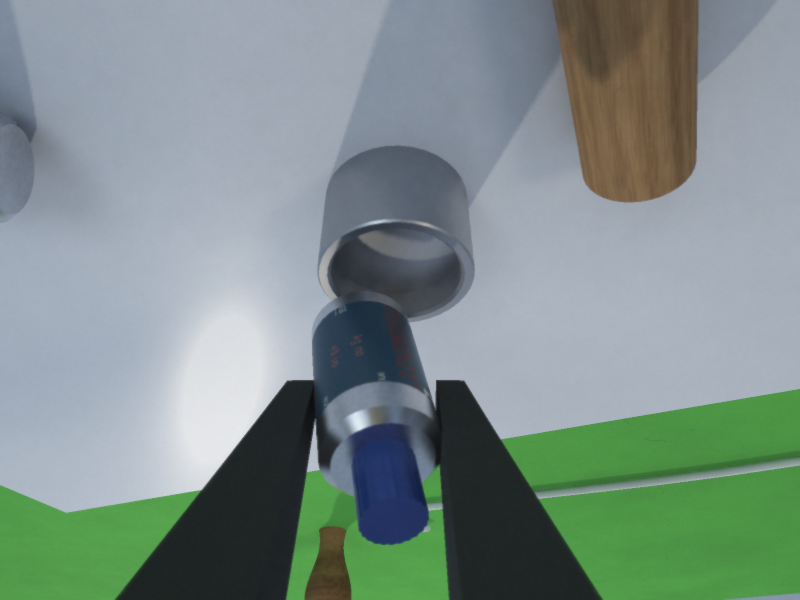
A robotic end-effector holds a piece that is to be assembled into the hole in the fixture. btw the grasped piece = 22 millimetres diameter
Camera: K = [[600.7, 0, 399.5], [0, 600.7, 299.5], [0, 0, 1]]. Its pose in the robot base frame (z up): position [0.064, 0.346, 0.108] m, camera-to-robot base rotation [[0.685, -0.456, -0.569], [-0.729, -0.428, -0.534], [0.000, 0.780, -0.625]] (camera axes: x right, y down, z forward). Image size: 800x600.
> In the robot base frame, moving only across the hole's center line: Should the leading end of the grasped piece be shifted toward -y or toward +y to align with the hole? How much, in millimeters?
2.7 mm +y

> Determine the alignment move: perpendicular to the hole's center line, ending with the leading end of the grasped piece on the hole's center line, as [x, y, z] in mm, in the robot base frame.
[14.7, 2.7, 0.0]

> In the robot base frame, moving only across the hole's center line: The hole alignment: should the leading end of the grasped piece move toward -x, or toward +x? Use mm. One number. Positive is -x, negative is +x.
-14.7

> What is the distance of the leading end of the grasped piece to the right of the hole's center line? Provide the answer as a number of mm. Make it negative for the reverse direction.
-7.5

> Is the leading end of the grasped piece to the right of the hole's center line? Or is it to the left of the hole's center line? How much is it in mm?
7.5 mm left

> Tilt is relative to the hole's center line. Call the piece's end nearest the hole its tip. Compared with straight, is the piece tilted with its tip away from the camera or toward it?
It's tilted with its tip away from the camera.

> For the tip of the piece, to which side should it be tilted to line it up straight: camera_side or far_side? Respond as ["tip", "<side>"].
["tip", "camera_side"]

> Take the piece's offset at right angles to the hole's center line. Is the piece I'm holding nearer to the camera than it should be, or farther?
It's farther than it should be.

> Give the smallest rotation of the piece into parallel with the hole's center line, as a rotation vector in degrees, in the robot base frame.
[7, -20, 0]

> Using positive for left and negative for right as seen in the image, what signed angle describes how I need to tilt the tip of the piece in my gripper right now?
-8°

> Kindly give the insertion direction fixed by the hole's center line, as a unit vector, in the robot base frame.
[0.00, 0.00, -1.00]
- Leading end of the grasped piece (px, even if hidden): (360, 328)
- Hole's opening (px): (396, 277)
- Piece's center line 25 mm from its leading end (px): (372, 401)
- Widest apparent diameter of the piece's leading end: 79 px
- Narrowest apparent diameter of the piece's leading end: 65 px
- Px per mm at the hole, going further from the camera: 3.1
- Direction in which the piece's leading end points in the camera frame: [-0.15, -0.52, 0.84]
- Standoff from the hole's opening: 4.3 mm
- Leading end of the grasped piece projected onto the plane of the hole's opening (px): (361, 313)
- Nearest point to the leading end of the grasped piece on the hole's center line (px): (395, 293)
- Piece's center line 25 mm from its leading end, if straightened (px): (355, 429)
